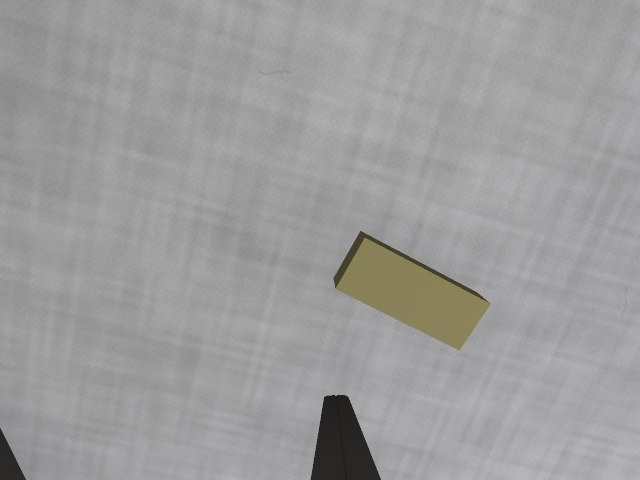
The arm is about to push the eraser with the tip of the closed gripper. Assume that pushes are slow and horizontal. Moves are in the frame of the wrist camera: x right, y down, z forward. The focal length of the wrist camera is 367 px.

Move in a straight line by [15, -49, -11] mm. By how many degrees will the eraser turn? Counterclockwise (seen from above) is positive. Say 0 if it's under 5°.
-23
